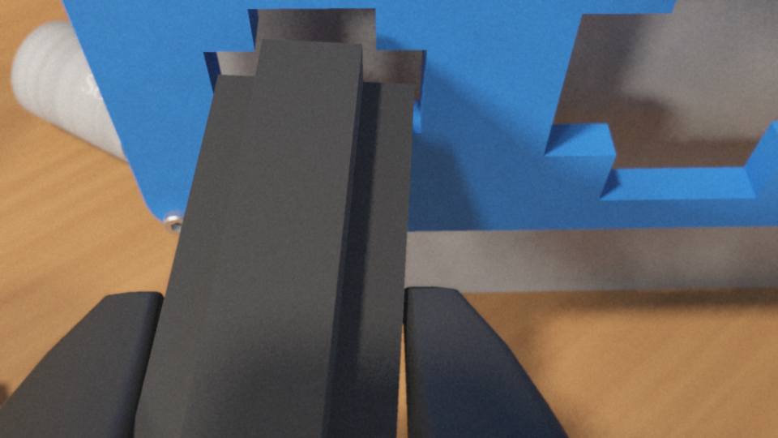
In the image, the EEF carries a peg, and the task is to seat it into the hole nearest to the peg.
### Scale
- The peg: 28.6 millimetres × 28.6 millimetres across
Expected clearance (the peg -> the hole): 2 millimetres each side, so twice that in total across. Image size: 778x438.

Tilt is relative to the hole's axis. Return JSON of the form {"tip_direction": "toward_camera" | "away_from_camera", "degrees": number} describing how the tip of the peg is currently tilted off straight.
{"tip_direction": "toward_camera", "degrees": 5.0}

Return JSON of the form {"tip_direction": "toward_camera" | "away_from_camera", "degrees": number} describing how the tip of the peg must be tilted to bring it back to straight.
{"tip_direction": "away_from_camera", "degrees": 5.0}

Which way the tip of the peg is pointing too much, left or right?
It points too much to the right.

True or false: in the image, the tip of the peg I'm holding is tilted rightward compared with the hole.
True

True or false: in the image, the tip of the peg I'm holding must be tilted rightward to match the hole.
False
